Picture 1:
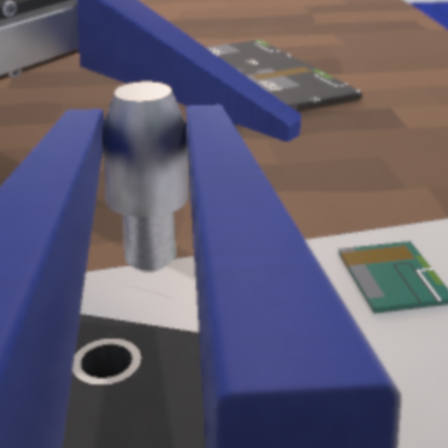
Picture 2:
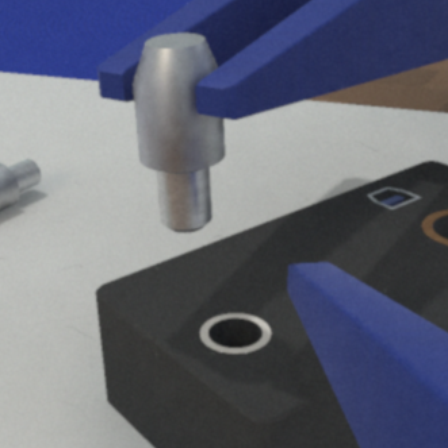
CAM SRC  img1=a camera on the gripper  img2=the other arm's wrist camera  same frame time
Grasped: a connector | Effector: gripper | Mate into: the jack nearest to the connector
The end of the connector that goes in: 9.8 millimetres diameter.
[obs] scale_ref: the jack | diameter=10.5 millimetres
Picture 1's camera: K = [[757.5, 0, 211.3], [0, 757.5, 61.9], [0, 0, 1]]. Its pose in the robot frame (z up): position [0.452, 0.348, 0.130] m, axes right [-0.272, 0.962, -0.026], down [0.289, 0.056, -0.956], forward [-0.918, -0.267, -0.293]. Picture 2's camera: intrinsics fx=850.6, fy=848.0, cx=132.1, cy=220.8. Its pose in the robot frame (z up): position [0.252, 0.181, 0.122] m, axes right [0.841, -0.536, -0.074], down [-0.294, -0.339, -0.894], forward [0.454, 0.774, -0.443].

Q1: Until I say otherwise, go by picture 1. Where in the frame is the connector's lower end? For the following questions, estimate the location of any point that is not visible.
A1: x=150, y=262
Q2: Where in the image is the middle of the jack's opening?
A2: x=106, y=360
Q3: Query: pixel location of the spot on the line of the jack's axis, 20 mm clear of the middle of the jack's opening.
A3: x=99, y=273
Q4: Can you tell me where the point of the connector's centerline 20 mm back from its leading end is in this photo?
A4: x=146, y=167
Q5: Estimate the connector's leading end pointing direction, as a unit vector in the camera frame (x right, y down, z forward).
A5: [0.02, 0.96, 0.29]
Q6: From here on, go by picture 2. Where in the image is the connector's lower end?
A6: x=186, y=224
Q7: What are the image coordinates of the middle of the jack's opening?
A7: x=235, y=332
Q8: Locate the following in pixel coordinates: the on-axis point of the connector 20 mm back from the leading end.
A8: x=180, y=124
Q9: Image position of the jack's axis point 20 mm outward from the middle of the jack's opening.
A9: x=233, y=241
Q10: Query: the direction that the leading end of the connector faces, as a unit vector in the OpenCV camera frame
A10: [0.08, 0.90, 0.44]
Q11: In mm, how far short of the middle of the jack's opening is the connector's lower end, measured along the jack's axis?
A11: 21.3 mm
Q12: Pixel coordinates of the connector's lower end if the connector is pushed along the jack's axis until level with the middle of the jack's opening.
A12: x=191, y=319
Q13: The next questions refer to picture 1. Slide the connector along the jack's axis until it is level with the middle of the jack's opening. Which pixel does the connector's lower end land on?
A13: x=155, y=355
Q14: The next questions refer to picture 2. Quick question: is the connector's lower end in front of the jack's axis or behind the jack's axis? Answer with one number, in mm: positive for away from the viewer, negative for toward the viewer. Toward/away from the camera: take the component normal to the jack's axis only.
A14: 5.0
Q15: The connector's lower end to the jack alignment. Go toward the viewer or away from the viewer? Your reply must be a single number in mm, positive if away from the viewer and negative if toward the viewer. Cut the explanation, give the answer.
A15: -5.0
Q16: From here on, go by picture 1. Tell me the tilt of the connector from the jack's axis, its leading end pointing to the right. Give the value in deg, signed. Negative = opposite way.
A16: -1
